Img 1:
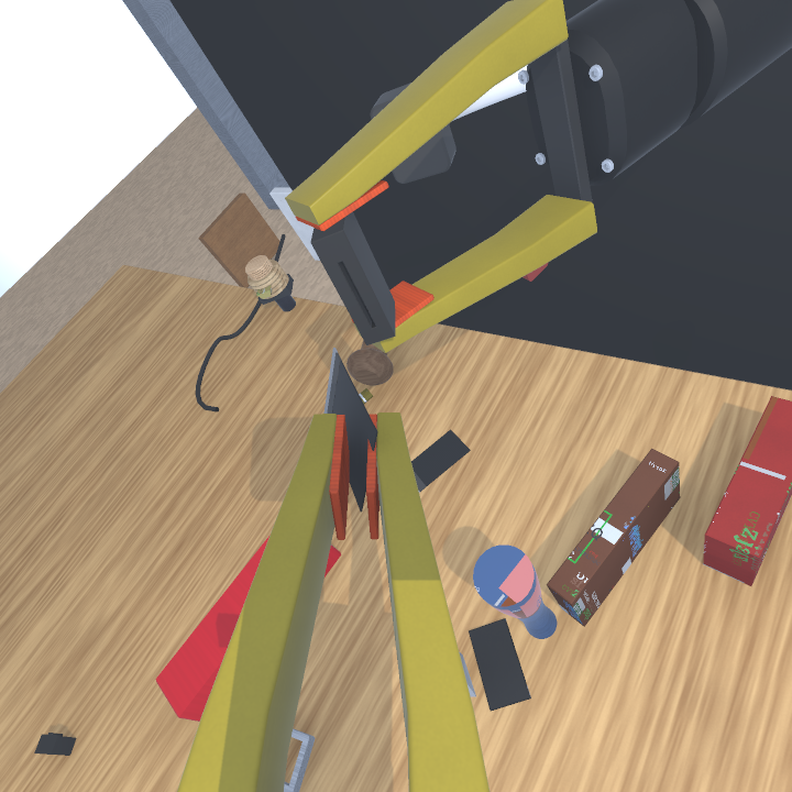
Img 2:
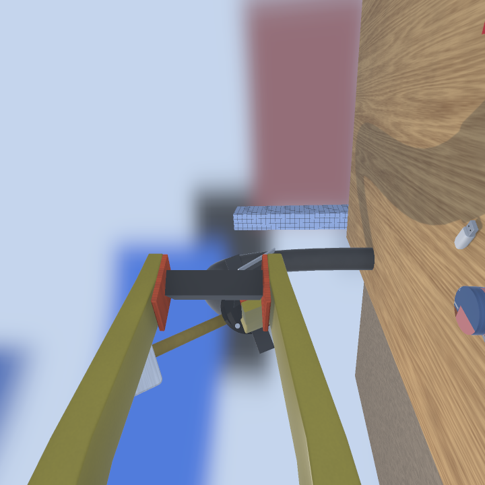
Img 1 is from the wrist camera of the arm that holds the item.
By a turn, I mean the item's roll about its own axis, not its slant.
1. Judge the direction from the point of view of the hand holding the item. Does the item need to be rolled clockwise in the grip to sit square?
No
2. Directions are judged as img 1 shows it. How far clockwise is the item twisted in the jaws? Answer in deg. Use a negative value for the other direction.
+12
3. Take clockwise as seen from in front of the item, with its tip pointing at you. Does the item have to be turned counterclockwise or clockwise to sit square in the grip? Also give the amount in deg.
Clockwise, 12°
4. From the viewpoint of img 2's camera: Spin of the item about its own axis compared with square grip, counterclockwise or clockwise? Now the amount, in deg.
Counterclockwise, 12°
